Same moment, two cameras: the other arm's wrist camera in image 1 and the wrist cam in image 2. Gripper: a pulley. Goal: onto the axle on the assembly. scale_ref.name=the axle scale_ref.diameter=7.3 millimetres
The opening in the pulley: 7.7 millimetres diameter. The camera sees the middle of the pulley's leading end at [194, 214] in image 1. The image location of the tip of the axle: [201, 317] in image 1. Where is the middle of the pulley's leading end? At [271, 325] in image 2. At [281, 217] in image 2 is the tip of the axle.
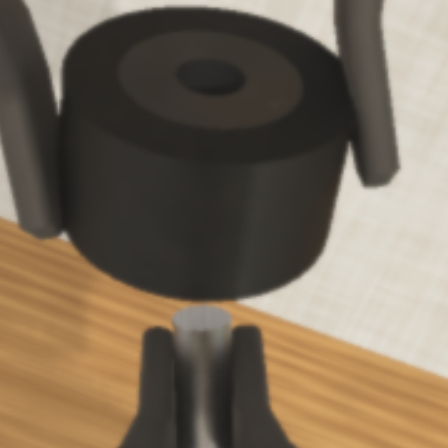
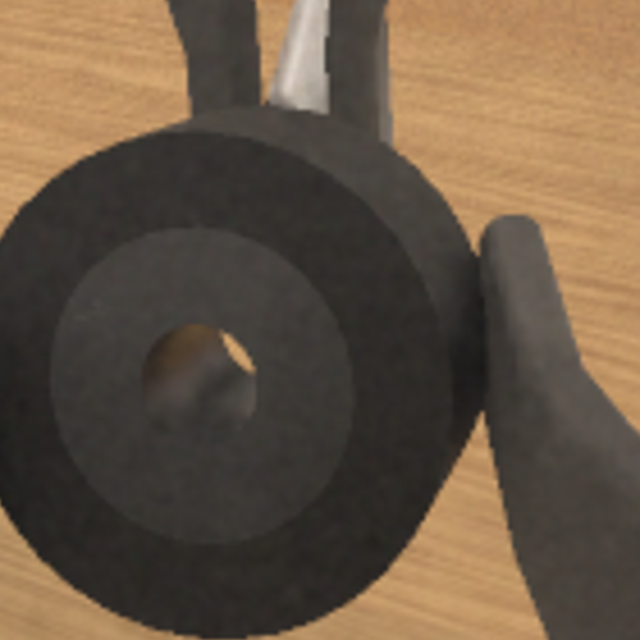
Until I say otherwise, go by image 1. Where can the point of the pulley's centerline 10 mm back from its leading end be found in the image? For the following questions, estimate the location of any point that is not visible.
[202, 146]
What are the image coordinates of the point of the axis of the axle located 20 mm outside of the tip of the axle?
[197, 160]
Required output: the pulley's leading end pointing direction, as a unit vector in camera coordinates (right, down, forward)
[-0.10, 0.77, 0.63]
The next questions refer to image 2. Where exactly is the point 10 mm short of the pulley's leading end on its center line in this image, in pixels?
[236, 354]
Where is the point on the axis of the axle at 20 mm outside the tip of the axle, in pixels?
[250, 350]
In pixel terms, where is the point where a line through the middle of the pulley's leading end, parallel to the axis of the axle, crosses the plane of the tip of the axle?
[289, 243]
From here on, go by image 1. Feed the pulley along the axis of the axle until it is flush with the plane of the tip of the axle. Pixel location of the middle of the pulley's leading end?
[197, 309]
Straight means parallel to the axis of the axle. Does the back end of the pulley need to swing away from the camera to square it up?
Yes
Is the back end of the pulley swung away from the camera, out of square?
No
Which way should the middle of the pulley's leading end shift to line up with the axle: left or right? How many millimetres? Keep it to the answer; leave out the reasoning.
0.5 mm right
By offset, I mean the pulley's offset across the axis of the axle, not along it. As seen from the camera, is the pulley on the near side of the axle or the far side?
far
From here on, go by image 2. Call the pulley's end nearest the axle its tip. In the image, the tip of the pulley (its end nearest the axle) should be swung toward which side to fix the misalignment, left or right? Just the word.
left
